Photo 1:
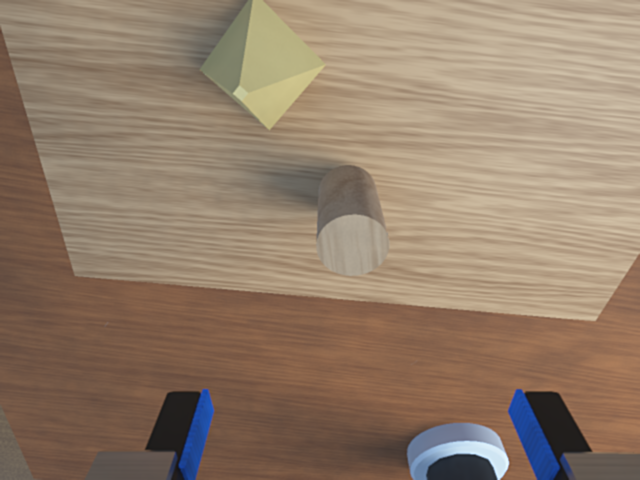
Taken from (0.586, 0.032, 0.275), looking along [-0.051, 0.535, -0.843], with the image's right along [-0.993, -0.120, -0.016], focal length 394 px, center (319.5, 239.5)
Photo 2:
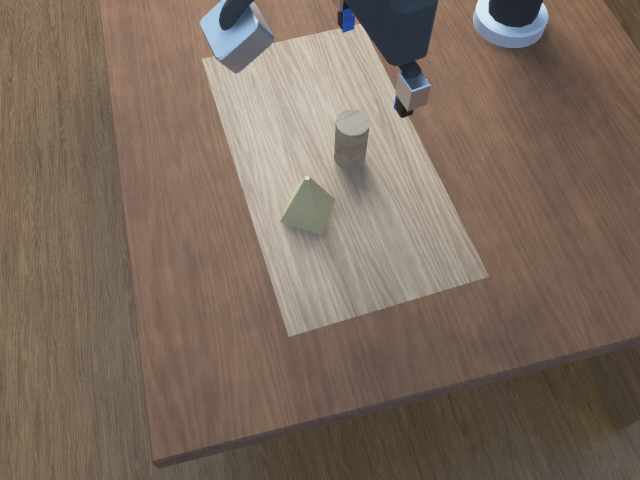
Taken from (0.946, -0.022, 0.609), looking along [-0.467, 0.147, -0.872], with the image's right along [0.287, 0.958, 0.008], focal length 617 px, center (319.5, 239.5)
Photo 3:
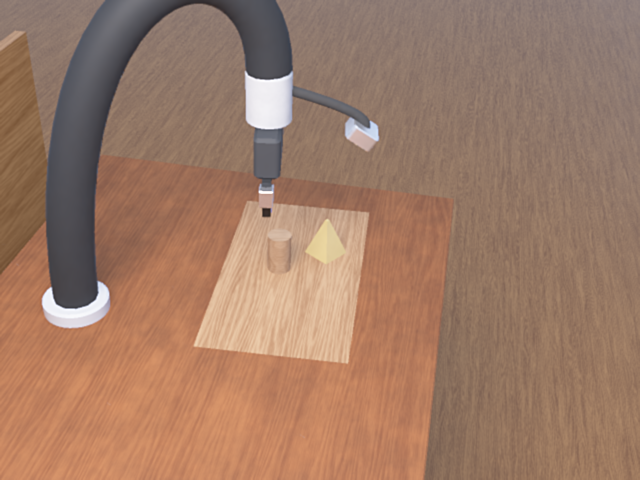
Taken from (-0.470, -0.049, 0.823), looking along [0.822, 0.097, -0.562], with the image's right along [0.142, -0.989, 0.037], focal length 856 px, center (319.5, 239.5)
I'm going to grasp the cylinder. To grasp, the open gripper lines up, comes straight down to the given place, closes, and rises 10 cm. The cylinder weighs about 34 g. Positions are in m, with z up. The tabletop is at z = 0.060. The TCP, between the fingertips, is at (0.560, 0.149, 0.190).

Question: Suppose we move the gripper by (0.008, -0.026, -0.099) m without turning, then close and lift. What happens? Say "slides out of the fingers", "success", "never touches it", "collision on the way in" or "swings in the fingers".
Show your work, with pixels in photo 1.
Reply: Open fingertips: (241, 201) and (439, 198)
Their height above the table: 0.031 m
Way in: clear.
The fingers overlap it by 0.028 m from their tips.
Width at the pads: 0.033 m
Once gripped, the pads press on it about 20° from head-on.
Weight: about 34 g
Center of mass: (349, 216), 0.011 m horizontally from the middle of where it's gripped
The pads can hold that.
Answer: success

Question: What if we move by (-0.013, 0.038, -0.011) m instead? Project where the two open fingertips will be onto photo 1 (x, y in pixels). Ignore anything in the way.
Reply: (250, 435) and (495, 436)
